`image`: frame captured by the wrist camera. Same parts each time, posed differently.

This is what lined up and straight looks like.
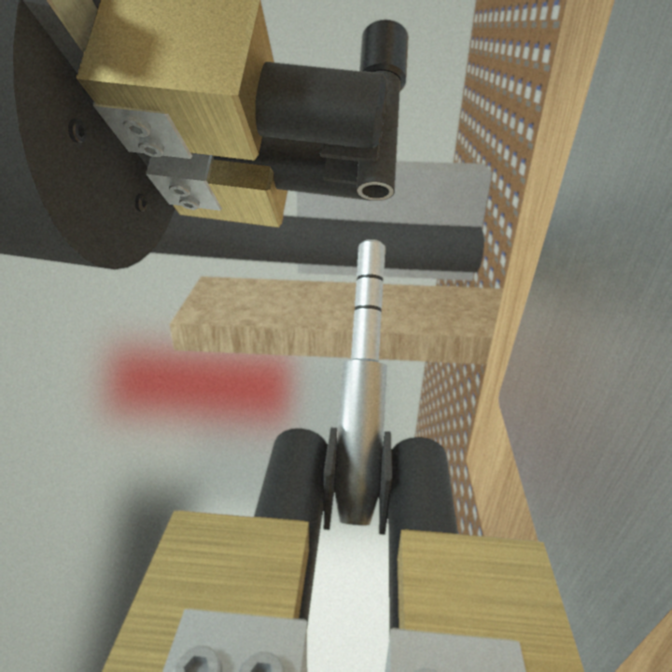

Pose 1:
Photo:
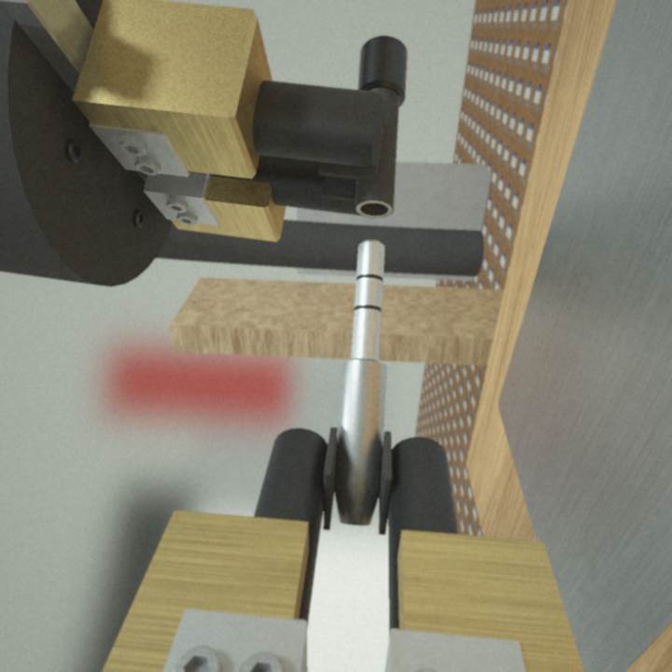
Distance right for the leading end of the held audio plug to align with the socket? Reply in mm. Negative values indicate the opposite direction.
0
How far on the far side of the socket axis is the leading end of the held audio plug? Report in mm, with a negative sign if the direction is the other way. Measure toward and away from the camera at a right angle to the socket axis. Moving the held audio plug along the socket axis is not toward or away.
0
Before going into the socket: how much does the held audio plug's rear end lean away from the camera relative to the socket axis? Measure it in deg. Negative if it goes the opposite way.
0
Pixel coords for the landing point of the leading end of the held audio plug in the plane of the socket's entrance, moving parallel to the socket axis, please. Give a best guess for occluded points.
(374, 209)
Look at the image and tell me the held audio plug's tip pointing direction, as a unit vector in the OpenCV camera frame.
[0.07, -0.97, 0.22]
